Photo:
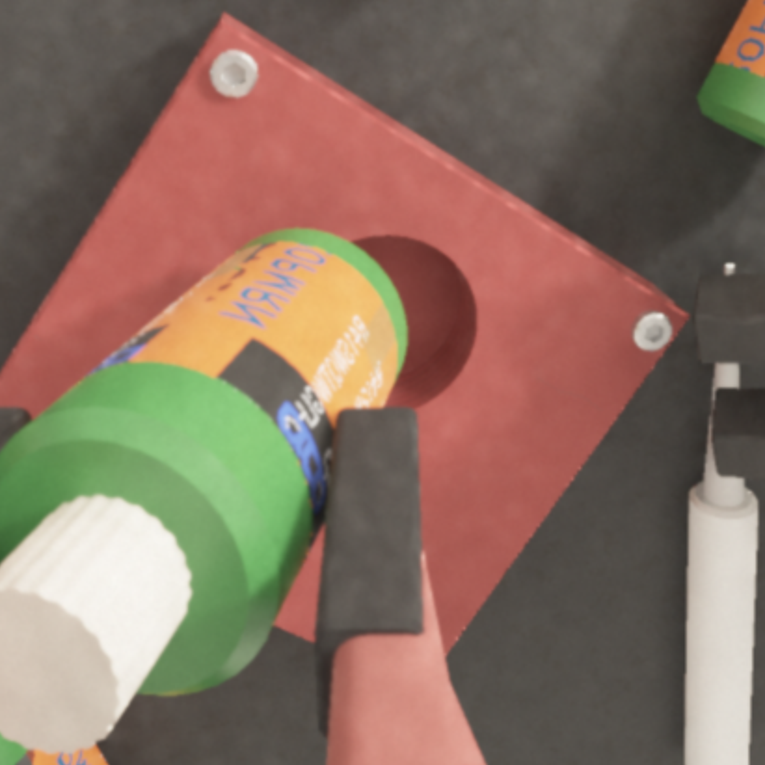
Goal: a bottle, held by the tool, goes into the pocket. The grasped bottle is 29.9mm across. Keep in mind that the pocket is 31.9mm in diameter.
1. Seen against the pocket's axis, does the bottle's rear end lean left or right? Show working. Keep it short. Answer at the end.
Leading end at (311,320)
50 mm back along its center line: (146,528)
If it were straight, that would be at (348,532)
The difference has a component of 197.4 px left
At about 10.71 px/mm, that's 197.4 / 10.71 = 18.4 mm
Its rear end leans asin(18.4 / 50) = 22° that way, so its leading end points right
Final answer: Left

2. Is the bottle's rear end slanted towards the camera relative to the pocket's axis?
Yes

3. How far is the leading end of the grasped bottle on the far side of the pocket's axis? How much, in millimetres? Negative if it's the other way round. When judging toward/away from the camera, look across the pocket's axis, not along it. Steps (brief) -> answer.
Leading end at (311,320), pocket at (382,328)
Gap along the axis ≈ 10.3 mm
Pushed straight in, it lands at (306,294)
Its miss has a component of 53.2 px towards the camera
Scale that way ≈ 5.76 px/mm
Offset = 53.2 / 5.76 = 9.2 mm
Final answer: -9.2

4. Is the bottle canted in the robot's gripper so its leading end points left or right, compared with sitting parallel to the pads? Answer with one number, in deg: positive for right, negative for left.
13

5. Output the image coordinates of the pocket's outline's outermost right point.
(475,301)

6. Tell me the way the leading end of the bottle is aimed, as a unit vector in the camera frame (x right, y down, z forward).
[0.22, -0.23, 0.95]

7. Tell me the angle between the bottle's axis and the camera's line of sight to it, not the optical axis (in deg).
30 degrees

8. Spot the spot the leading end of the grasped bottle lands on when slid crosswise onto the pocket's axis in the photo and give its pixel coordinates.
(392,356)
